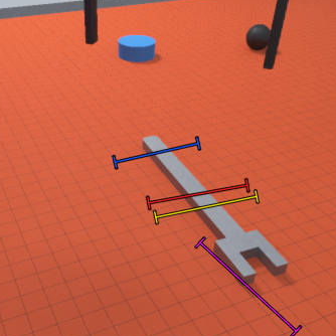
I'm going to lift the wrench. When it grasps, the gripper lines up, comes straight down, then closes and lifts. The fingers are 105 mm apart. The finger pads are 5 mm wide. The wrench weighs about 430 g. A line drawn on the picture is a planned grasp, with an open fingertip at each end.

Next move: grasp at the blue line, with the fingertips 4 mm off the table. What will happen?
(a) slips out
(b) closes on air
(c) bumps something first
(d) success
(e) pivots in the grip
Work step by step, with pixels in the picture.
Open fingertips: [115, 162] and [198, 143]
Way in: clear.
The fingers overlap it by 7 mm from their tips.
Width at the pads: 18 mm
Once gripped, the pads press on it head-on.
Weight: about 430 g
Center of mass: [201, 201], 98 mm horizontally from the middle of where it's gripped
That's more twist than the pads can resist.
Answer: e
